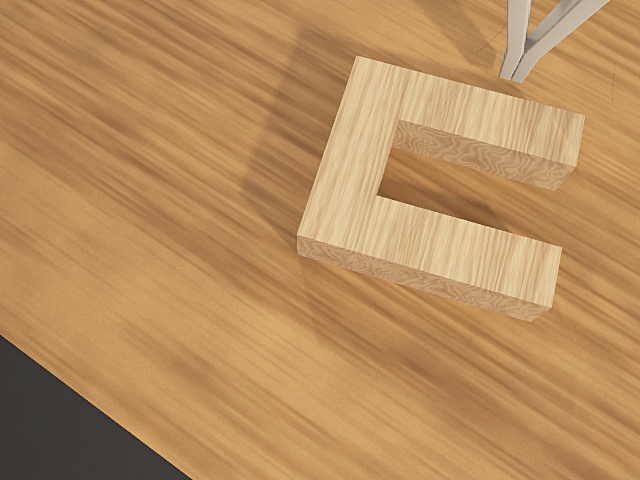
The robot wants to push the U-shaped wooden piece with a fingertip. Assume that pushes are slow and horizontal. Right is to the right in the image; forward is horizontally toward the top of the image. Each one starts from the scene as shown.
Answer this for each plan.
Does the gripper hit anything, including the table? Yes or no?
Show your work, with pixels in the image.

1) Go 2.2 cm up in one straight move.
Path of the gripper's tip: (512, 70) to (526, 43)
Height above the table: 1.2 cm to 3.3 cm
Nothing is in the way.
Answer: No

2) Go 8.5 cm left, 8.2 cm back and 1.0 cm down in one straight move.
Path of the gripper's tip: (512, 70) to (344, 228)
Height above the table: 1.2 cm to 0.1 cm
After 2.2 cm, a finger hits the U-shaped wooden piece at (483, 89).
Answer: Yes
